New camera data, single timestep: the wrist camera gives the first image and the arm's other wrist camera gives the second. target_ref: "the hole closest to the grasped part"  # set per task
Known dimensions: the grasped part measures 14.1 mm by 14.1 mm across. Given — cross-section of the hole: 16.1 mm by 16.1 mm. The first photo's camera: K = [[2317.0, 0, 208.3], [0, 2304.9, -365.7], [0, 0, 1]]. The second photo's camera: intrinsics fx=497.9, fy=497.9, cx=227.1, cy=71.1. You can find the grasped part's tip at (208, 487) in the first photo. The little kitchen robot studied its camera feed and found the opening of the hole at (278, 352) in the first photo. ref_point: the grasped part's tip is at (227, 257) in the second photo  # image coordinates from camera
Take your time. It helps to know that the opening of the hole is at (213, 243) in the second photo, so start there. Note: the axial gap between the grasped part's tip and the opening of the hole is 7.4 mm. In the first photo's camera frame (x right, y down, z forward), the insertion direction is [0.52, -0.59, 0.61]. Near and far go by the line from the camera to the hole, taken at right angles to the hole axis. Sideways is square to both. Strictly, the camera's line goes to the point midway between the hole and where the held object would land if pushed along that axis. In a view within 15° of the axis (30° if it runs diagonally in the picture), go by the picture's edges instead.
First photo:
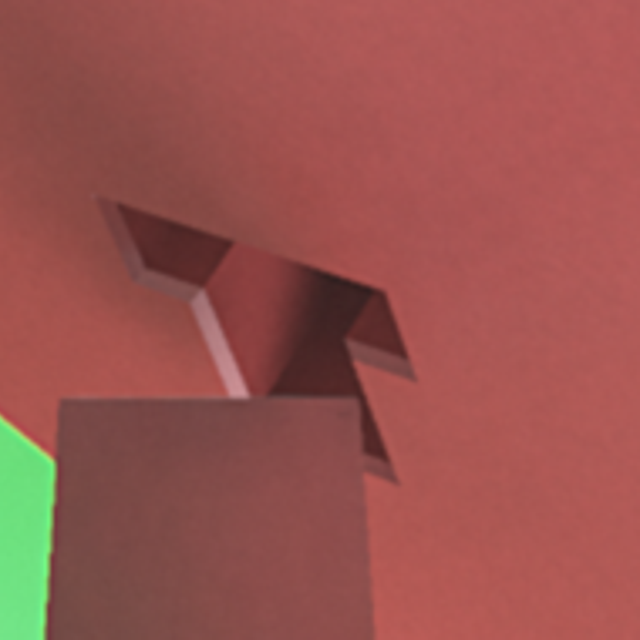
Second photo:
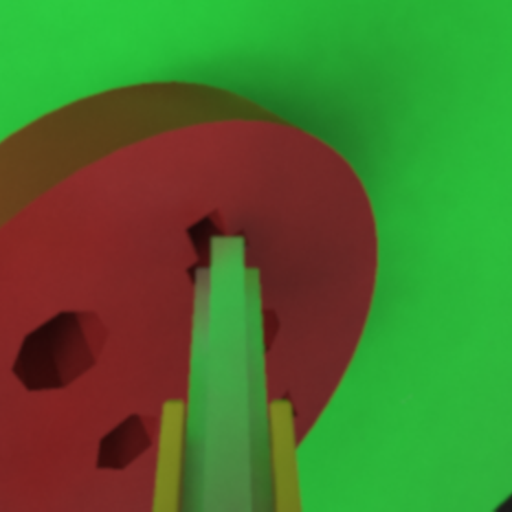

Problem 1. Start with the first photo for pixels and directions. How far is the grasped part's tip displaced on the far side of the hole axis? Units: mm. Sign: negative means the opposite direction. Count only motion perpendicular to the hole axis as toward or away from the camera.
1.1
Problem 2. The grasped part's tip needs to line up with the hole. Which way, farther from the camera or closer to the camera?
closer
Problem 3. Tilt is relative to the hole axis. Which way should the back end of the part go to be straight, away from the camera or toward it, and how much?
Away from the camera, 22 degrees.
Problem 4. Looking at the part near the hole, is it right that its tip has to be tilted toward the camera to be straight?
Yes
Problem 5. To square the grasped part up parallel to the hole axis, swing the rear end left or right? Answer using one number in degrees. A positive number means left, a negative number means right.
26
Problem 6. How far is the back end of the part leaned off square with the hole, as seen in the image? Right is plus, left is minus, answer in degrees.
26°
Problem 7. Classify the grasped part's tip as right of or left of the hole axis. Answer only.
right
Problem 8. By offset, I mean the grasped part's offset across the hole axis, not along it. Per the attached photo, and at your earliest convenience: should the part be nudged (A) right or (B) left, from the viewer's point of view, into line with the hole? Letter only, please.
B
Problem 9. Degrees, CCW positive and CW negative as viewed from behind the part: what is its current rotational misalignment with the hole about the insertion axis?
-15°
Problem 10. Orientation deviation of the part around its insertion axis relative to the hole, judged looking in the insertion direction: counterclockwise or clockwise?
clockwise
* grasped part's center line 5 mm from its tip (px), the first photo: (208, 575)
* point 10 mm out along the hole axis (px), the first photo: (172, 515)
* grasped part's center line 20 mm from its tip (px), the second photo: (227, 343)
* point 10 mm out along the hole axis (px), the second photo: (235, 267)
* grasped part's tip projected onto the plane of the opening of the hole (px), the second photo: (211, 239)
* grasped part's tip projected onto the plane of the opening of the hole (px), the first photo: (285, 368)
